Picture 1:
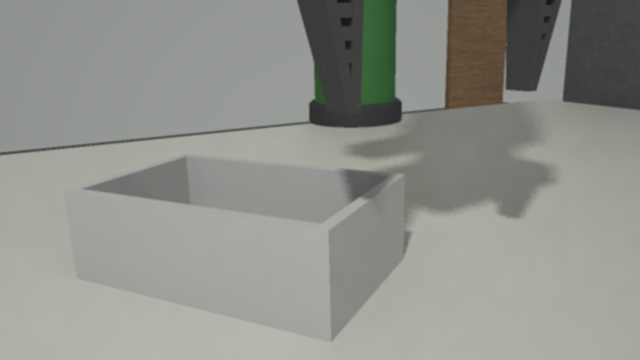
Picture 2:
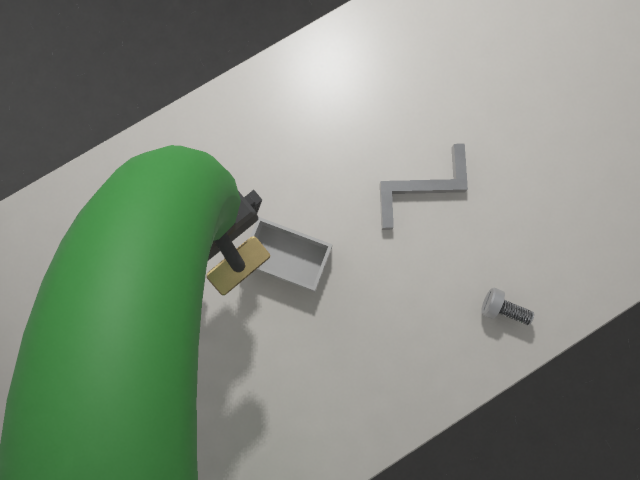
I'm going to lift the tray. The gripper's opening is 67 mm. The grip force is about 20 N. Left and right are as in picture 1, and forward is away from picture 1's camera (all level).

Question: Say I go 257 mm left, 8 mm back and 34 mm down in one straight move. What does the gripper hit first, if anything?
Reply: Nothing
